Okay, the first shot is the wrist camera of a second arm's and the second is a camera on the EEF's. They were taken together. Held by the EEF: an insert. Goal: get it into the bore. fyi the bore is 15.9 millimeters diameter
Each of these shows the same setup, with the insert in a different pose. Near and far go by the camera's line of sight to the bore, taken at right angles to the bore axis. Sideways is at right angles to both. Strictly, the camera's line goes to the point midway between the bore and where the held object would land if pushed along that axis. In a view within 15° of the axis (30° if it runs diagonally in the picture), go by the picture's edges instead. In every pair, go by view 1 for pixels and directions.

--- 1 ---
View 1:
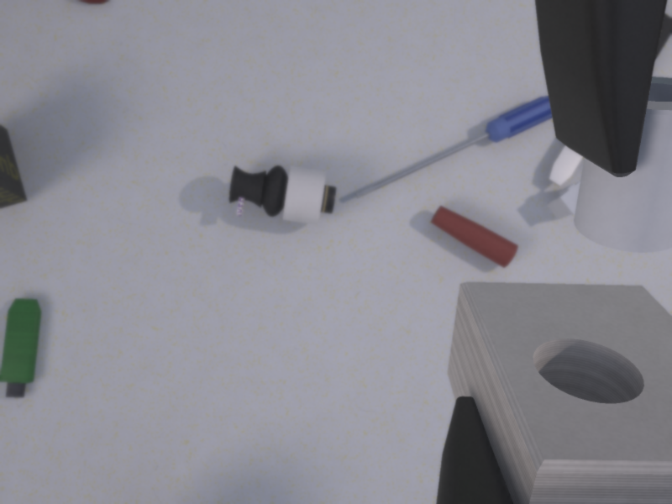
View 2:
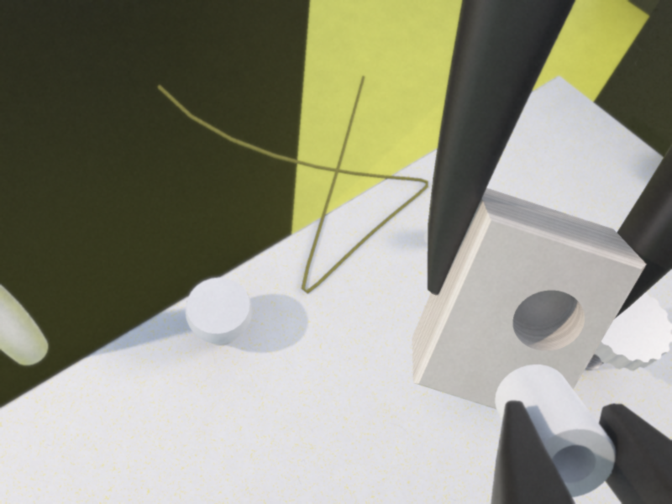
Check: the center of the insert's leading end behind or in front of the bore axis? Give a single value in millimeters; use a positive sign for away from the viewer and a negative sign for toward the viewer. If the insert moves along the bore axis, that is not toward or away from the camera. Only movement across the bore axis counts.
+9
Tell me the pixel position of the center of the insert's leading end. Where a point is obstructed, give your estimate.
(626, 225)
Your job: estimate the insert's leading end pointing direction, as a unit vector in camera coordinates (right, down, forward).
[0.07, 0.84, 0.54]
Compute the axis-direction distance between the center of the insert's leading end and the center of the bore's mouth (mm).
20 mm

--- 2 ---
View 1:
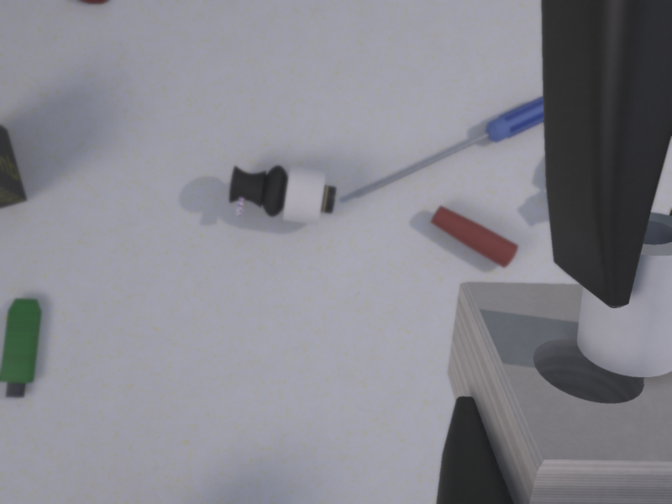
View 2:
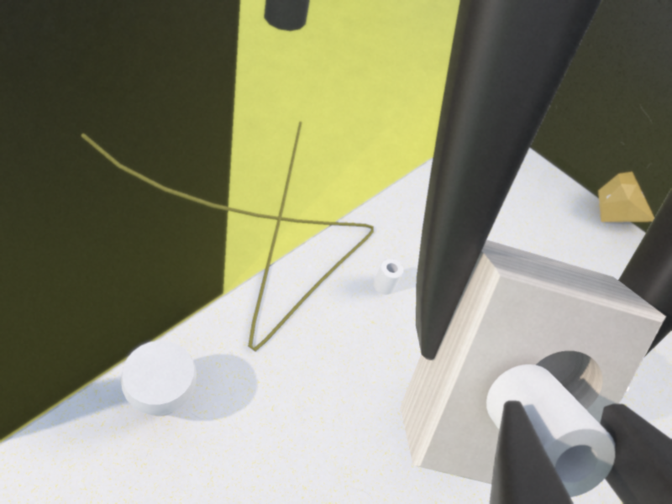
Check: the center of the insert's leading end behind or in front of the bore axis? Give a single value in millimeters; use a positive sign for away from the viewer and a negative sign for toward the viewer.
+8
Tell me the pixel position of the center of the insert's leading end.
(627, 345)
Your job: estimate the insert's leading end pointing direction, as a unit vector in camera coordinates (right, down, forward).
[0.10, 0.88, 0.47]
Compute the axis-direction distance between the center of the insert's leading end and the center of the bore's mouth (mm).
1 mm

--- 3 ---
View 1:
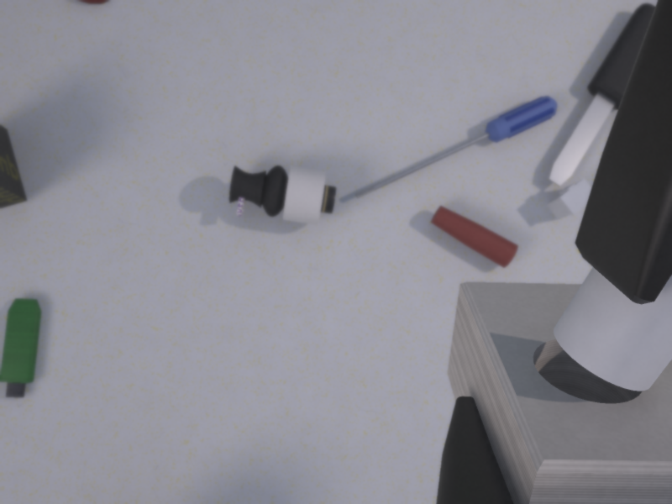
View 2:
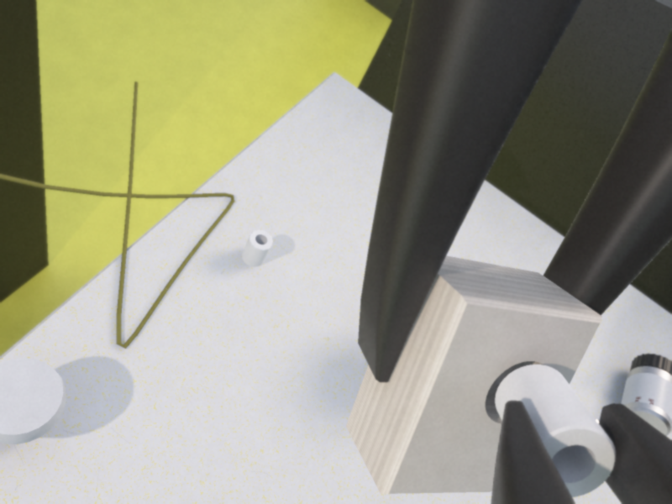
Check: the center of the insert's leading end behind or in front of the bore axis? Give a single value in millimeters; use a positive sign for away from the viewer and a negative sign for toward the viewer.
-1
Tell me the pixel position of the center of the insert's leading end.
(601, 354)
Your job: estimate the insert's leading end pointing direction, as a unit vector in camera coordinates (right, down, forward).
[-0.34, 0.84, 0.42]
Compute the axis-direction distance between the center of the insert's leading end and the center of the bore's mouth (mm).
4 mm

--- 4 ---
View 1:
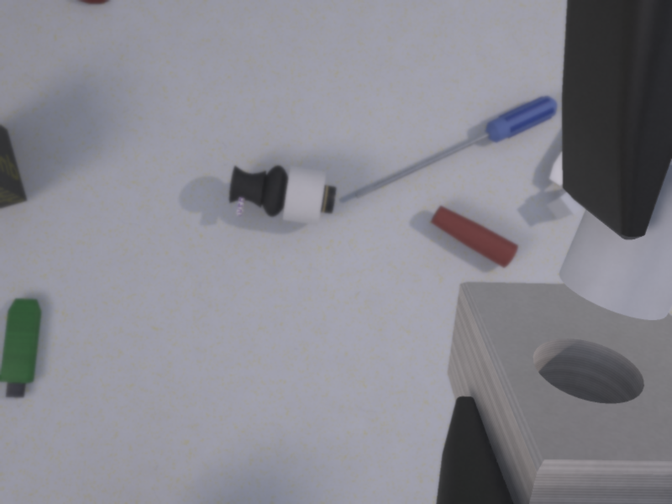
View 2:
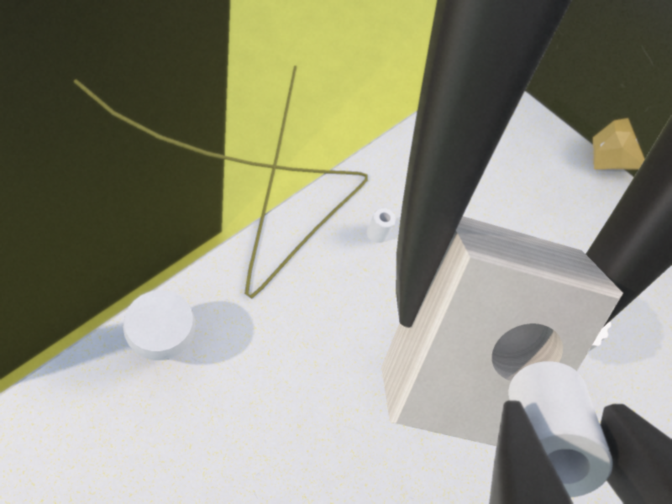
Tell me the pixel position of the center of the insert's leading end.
(611, 291)
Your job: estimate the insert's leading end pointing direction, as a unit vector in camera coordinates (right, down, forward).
[-0.22, 0.89, 0.39]
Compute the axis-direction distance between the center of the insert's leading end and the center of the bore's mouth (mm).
14 mm

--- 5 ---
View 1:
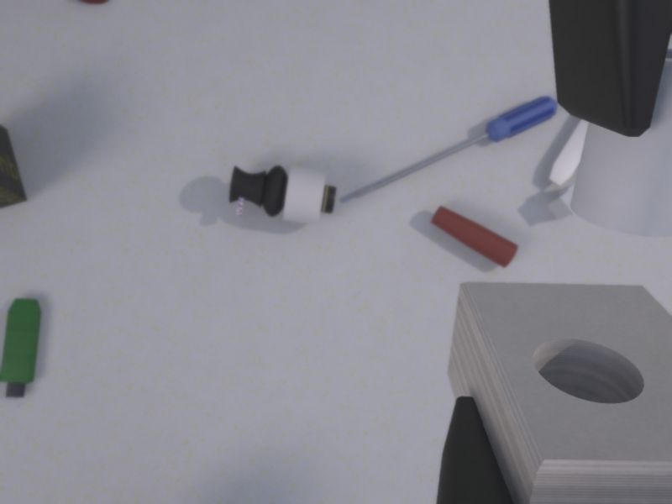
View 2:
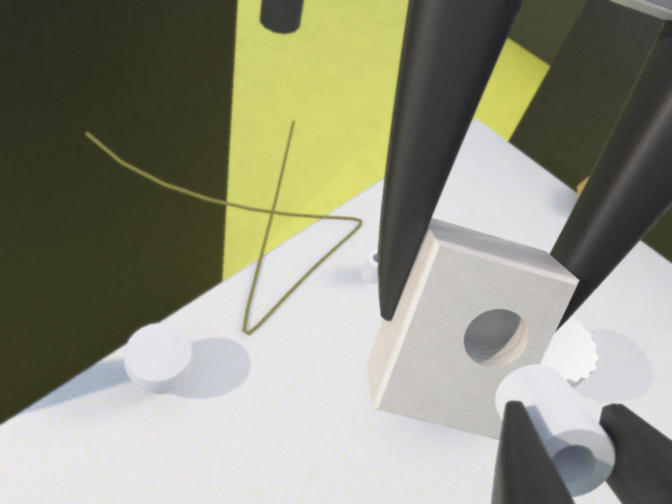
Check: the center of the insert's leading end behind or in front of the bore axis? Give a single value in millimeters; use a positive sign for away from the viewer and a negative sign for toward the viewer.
0
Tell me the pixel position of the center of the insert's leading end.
(629, 213)
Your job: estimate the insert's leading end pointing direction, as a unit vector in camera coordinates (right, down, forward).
[-0.03, 0.90, 0.44]
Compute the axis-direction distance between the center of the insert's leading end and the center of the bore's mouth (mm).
26 mm

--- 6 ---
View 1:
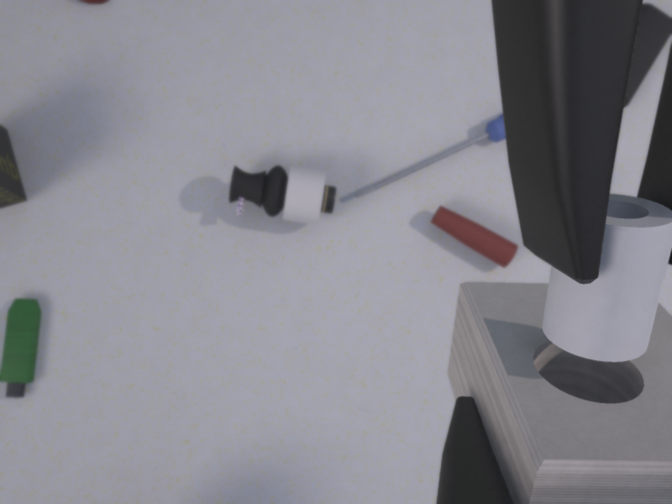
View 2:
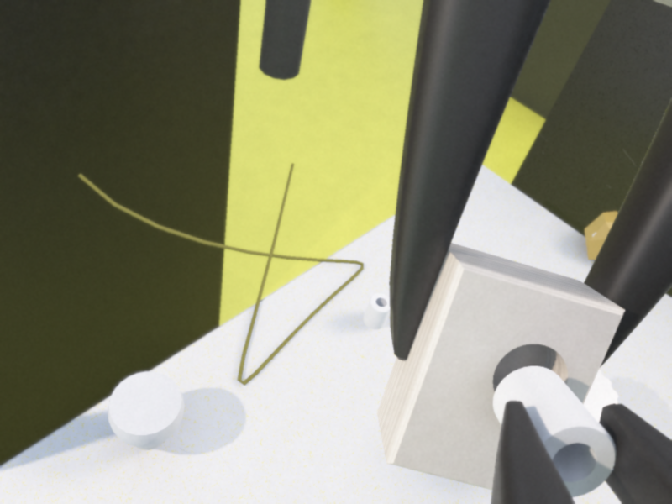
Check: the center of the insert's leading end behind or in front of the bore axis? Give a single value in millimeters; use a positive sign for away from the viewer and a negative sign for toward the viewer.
+3
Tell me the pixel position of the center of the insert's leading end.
(593, 333)
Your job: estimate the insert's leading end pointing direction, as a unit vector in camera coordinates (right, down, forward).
[0.01, 0.91, 0.41]
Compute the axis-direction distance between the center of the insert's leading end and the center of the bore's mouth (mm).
5 mm
